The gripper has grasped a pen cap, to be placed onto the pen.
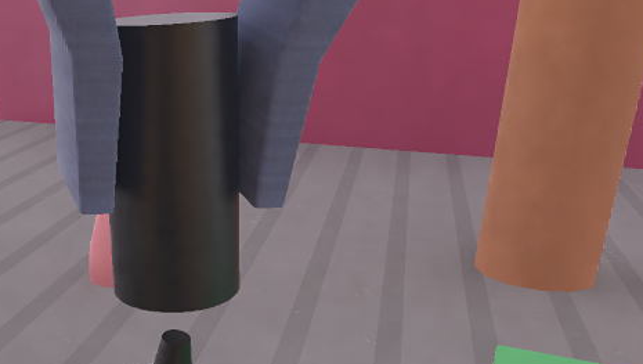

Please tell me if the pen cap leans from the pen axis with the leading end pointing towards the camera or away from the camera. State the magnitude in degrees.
towards, 8°
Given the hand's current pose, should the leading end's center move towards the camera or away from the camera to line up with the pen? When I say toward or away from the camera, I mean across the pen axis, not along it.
towards
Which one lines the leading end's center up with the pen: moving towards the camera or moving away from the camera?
towards
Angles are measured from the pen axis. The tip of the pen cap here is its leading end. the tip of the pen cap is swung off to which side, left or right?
right
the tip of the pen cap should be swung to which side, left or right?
left
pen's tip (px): (176, 337)
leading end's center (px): (176, 288)
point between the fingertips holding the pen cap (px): (166, 185)
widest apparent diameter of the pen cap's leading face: 125 px
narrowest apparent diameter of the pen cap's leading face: 47 px
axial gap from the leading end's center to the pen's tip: 6.5 mm
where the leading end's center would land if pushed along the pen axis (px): (172, 322)
